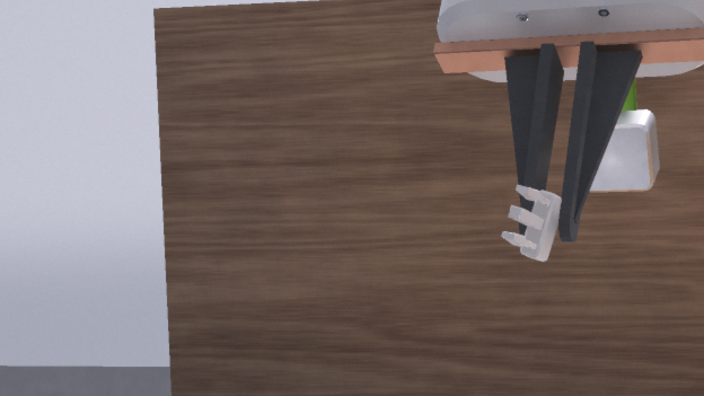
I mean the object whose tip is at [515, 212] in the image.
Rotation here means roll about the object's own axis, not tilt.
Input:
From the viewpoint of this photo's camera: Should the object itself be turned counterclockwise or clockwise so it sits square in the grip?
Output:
Counterclockwise
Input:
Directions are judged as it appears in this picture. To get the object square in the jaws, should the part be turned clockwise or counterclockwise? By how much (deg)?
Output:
15° counterclockwise
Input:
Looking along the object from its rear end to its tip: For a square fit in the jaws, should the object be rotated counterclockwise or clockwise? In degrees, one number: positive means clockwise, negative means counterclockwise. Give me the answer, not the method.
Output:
15
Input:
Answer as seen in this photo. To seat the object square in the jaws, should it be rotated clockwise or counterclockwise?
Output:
Counterclockwise
